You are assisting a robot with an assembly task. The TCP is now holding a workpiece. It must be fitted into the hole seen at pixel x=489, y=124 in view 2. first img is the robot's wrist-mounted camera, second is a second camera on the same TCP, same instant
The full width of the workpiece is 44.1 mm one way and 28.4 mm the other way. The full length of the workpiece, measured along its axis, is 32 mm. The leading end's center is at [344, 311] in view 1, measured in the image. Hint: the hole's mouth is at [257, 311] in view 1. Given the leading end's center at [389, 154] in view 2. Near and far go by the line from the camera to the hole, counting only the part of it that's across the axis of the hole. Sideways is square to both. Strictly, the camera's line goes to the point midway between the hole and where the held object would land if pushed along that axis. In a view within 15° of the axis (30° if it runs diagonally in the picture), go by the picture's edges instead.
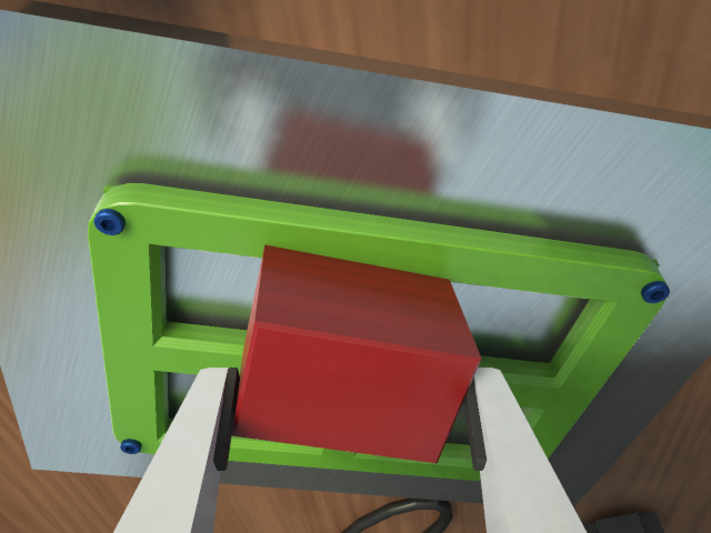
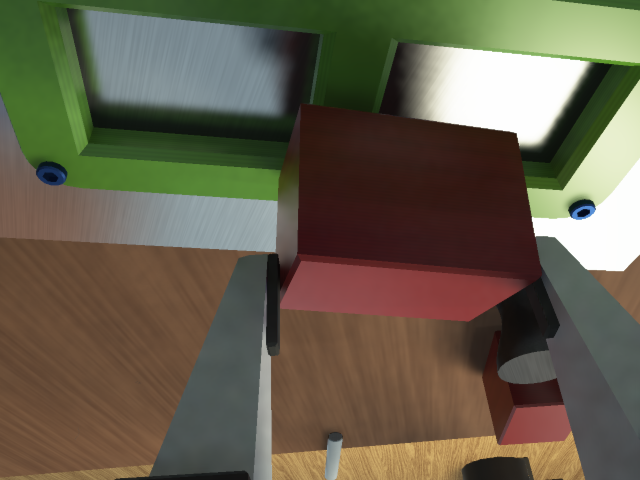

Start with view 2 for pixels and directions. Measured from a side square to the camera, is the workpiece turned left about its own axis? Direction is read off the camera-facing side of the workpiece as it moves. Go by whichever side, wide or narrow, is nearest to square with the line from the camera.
no

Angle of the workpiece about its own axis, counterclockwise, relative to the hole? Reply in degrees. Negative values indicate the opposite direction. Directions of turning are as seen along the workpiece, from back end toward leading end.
-4

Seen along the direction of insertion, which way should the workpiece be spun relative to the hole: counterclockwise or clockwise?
It should be spun counterclockwise.

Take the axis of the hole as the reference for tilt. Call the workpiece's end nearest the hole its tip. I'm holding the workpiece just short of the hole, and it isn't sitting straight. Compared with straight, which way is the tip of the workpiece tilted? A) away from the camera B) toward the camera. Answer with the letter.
B

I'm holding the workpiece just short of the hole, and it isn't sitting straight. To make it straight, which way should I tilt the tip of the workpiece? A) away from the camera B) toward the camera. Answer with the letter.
A

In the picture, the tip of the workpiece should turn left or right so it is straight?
left

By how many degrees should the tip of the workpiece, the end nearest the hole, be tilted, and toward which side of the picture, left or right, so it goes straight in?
7° to the left

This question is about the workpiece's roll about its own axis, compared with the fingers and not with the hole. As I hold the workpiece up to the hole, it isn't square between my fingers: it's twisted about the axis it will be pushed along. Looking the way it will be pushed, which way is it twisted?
Clockwise

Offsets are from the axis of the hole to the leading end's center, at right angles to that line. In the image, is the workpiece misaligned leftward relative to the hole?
Yes

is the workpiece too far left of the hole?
yes
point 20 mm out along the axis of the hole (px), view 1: [248, 376]
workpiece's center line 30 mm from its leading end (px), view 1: [353, 394]
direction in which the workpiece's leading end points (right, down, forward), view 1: [-0.06, -0.47, 0.88]
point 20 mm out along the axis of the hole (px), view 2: [513, 193]
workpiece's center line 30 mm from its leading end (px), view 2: [396, 285]
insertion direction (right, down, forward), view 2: [-0.03, -0.78, 0.63]
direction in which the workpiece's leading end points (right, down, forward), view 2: [0.01, -0.90, 0.43]
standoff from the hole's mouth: 3.6 mm
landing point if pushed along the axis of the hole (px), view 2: [387, 143]
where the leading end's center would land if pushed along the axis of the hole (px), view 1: [344, 300]
